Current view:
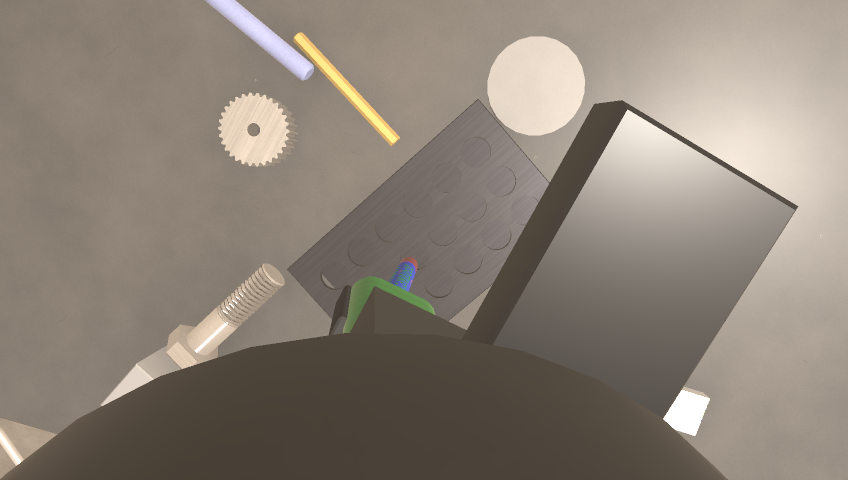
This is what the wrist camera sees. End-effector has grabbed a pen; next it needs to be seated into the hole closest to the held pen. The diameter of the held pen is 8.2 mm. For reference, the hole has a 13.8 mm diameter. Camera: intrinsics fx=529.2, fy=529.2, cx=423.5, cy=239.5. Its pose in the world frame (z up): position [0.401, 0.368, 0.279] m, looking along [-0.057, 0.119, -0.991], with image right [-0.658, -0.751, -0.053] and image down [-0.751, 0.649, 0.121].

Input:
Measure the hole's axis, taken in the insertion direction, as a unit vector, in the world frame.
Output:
[0.00, 0.00, -1.00]

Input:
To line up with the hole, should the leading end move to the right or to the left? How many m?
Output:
0.0024 m right

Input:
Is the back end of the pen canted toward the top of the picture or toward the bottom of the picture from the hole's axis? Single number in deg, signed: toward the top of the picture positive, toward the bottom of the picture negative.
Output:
0
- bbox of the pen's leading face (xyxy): [402, 258, 415, 271]
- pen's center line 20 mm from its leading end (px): (405, 273)

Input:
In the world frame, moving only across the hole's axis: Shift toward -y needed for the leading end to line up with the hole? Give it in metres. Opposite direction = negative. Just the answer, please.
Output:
+0.0044

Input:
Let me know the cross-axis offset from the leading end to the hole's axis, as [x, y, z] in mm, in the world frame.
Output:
[1.4, -4.4, 0.0]

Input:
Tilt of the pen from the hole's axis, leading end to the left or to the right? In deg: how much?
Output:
0 deg

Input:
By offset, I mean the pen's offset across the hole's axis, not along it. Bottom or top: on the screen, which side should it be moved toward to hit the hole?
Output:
top
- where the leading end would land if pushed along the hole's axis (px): (409, 264)

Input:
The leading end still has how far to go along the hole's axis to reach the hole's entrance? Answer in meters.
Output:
Can't tell exactly from nearly end-on: roughly 0.0000 to 0.0070 m. A side view would help.
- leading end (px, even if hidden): (408, 265)
